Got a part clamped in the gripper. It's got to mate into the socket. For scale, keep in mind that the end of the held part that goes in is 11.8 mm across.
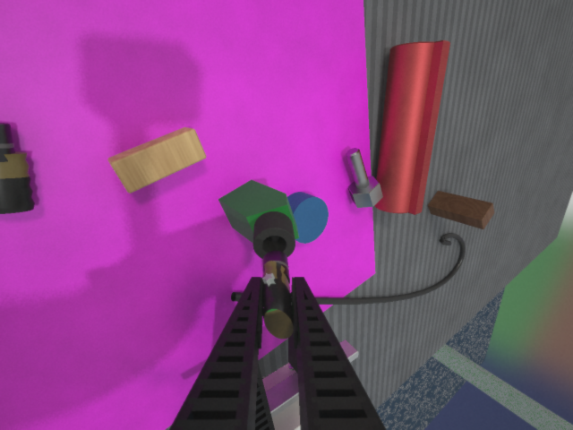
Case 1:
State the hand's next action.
It's lined up and straight, so slide it straight in.
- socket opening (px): [274, 245]
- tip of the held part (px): [275, 259]
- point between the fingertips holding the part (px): [277, 285]
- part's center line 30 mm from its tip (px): [278, 311]
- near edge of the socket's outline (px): [273, 236]
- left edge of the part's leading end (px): [263, 260]
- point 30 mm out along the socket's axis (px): [276, 290]
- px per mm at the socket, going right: 2.0
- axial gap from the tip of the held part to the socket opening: 11 mm
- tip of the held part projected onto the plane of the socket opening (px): [274, 245]
